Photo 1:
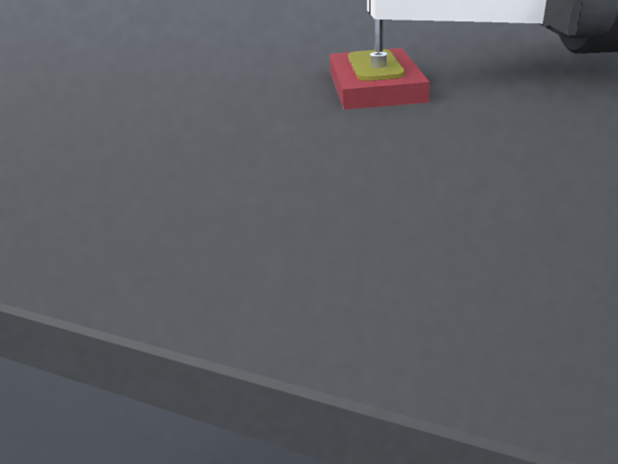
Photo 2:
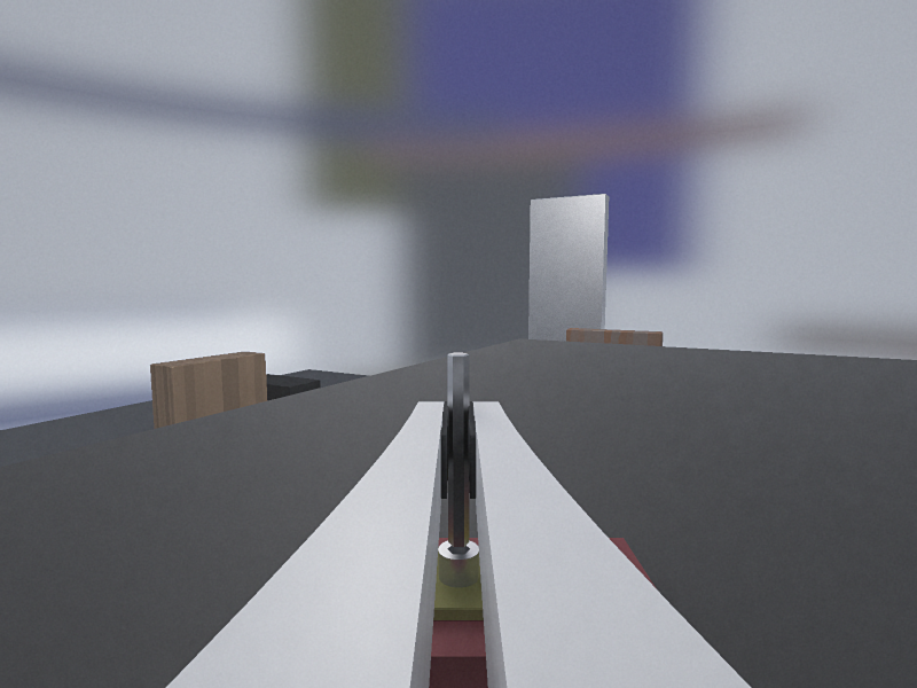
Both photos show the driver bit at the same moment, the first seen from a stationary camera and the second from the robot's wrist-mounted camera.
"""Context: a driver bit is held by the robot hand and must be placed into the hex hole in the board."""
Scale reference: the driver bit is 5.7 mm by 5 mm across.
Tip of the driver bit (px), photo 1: [378, 51]
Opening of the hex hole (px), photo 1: [378, 54]
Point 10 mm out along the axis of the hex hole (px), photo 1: [378, 38]
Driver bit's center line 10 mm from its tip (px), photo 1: [378, 36]
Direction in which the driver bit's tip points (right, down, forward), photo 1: [0.06, 0.86, 0.50]
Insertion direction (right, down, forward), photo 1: [0.06, 0.86, 0.50]
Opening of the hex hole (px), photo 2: [458, 549]
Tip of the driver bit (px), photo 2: [458, 543]
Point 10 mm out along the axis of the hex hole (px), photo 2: [458, 514]
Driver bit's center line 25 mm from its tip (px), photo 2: [458, 455]
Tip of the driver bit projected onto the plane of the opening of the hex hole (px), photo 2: [458, 549]
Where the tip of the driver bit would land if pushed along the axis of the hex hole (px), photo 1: [378, 54]

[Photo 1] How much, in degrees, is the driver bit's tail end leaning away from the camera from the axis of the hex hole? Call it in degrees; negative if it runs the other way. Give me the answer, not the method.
0
